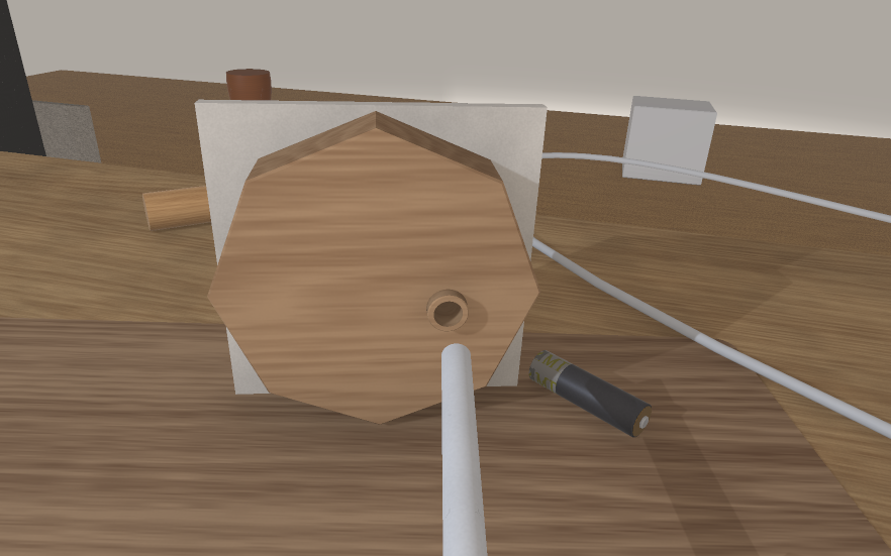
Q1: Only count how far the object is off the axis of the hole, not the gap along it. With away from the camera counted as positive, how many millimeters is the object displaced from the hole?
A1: 2.3 mm

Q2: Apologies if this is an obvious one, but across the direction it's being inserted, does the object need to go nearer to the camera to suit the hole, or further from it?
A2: nearer

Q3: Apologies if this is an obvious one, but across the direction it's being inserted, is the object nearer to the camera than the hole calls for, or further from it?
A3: further

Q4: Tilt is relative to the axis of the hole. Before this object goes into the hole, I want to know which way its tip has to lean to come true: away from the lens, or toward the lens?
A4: Toward the lens

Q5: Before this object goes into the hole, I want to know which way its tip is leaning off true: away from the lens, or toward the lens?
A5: Away from the lens

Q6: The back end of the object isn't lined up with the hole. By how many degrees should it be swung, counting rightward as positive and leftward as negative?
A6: +5°
